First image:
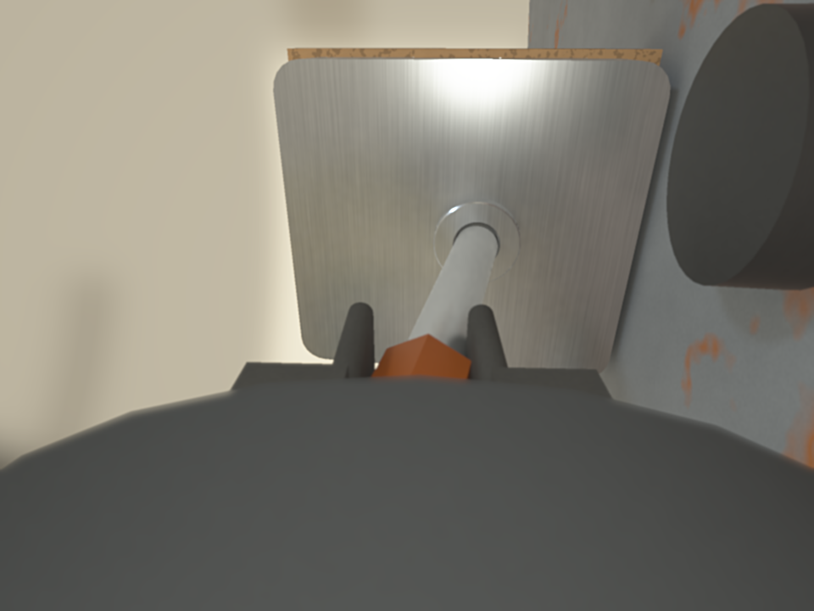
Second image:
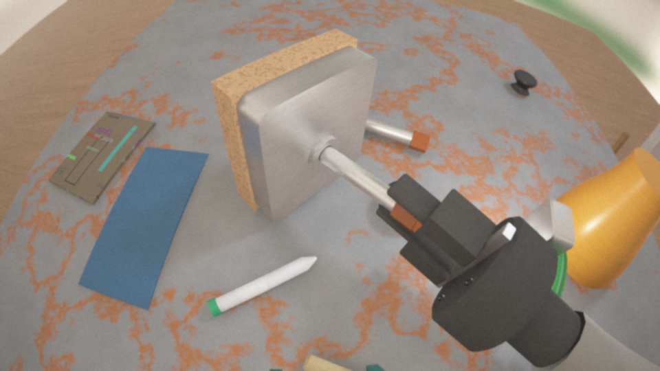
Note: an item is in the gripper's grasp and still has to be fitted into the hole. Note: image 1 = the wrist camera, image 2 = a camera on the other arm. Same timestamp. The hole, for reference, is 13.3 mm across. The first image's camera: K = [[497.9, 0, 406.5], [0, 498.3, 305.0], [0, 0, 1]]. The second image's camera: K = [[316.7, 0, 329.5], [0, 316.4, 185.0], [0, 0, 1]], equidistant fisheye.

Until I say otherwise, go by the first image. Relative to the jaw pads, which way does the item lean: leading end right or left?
right
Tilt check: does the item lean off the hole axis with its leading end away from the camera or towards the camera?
towards
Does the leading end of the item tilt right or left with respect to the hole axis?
right
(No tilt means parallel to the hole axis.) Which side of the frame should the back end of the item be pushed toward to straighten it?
Right
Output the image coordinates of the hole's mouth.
(476, 244)
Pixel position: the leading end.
(476, 246)
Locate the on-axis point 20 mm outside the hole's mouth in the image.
(475, 270)
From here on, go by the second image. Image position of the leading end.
(326, 154)
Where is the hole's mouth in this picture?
(325, 154)
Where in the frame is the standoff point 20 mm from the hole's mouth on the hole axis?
(346, 169)
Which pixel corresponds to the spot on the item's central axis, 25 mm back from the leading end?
(351, 172)
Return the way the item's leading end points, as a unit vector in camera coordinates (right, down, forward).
[-0.69, -0.52, 0.50]
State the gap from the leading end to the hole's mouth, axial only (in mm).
1.0
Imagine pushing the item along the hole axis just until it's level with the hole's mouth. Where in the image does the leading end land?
(325, 154)
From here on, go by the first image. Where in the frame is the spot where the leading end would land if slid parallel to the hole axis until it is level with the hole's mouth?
(476, 244)
